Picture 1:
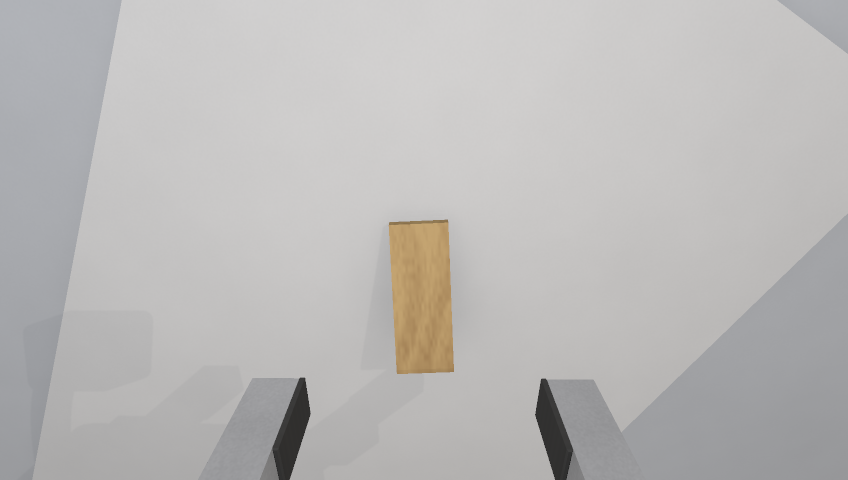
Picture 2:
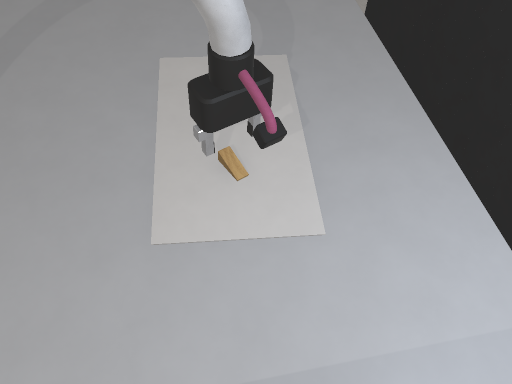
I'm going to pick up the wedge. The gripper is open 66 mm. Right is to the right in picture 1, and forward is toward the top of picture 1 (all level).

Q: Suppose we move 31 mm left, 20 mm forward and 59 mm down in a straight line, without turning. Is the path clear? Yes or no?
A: No
